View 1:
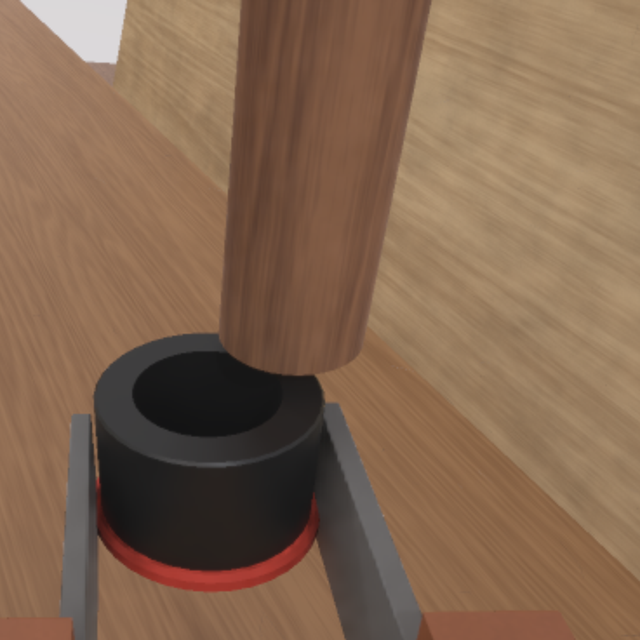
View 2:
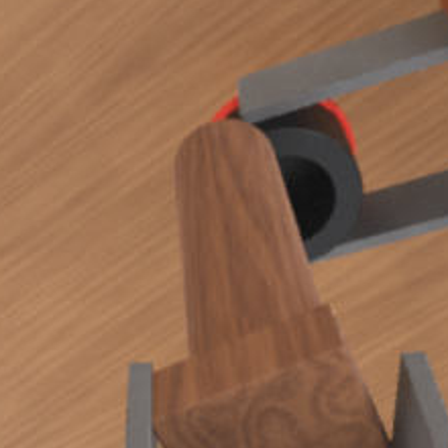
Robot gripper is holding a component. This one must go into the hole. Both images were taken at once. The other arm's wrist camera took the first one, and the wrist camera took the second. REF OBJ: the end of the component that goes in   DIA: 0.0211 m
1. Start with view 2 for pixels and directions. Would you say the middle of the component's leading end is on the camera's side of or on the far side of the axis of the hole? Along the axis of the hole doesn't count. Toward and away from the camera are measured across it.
Camera's side

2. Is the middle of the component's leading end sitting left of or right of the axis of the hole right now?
Left

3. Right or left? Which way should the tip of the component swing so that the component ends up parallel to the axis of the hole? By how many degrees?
2° right

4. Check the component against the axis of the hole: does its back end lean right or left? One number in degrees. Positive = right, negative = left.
2

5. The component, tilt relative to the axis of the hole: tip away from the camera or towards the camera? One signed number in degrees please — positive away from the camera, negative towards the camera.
2

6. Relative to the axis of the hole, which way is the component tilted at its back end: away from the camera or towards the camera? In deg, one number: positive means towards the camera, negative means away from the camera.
2
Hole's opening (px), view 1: (206, 391)
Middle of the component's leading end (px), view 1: (289, 333)
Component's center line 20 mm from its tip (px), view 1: (305, 211)
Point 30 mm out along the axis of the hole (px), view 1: (211, 195)
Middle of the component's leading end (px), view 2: (224, 168)
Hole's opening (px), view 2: (284, 202)
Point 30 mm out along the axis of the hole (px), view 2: (300, 272)
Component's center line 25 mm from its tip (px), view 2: (234, 219)
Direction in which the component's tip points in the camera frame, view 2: [0.06, -0.56, 0.83]
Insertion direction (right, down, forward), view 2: [0.09, -0.58, 0.81]
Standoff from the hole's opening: 3.0 mm
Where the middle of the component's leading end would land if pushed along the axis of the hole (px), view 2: (223, 162)
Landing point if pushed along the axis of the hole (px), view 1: (288, 350)

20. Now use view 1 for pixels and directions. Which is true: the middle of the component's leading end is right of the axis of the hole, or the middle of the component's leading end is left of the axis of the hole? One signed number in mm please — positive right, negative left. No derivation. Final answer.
11.5

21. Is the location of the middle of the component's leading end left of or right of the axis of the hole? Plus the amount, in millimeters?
11.5 mm right
